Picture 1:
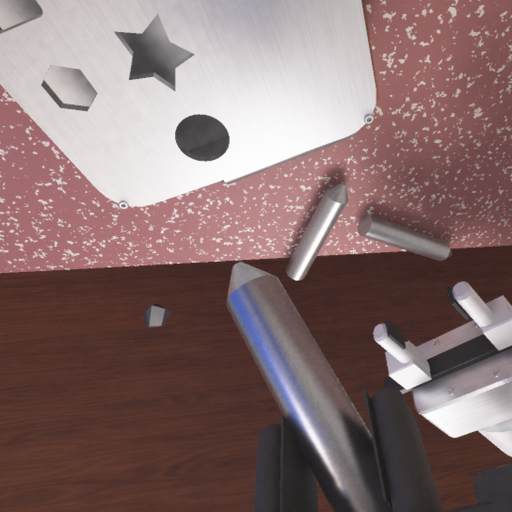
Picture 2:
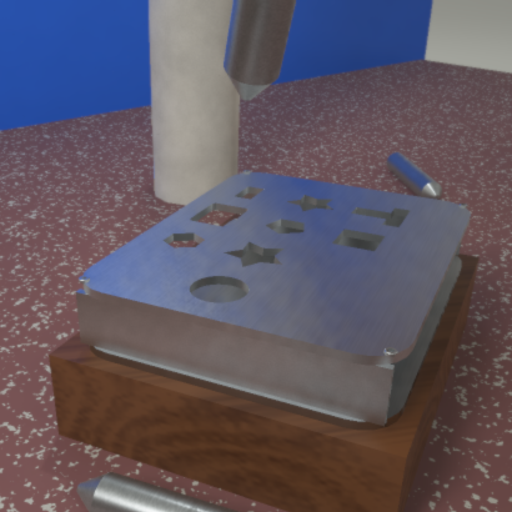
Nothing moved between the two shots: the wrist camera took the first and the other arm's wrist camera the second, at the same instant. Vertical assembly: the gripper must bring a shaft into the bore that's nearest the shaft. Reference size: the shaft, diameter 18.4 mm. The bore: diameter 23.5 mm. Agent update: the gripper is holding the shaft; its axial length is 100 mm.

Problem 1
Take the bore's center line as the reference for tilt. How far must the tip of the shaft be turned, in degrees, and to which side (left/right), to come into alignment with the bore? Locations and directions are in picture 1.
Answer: 23 degrees, right

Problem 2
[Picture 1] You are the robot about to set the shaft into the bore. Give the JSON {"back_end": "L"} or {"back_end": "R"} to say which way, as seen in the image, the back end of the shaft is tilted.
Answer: {"back_end": "R"}

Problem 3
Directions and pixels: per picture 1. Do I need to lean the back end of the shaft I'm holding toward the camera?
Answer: Yes.

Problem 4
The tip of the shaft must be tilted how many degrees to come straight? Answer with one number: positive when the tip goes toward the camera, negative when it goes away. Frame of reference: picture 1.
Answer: -10°

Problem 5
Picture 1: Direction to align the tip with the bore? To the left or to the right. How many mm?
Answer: 11.9 mm left

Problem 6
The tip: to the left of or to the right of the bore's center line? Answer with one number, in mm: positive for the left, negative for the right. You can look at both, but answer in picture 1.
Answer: -11.9
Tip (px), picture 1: (238, 265)
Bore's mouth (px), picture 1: (202, 139)
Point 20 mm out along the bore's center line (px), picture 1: (202, 166)
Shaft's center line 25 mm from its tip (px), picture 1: (273, 329)
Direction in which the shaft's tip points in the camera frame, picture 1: [-0.50, -0.78, 0.37]
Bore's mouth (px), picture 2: (219, 288)
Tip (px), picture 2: (246, 97)
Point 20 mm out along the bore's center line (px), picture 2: (219, 242)
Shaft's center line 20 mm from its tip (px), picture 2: (256, 43)
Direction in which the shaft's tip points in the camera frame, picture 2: [-0.16, 0.62, 0.77]
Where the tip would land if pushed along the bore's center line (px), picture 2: (241, 299)
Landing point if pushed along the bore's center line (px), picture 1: (230, 137)

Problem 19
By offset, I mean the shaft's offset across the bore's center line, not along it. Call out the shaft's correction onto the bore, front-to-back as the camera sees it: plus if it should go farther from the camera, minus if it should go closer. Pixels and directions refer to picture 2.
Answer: +8.3 mm

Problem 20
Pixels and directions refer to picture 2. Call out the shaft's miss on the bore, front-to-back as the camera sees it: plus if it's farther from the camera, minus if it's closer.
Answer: -8.3 mm
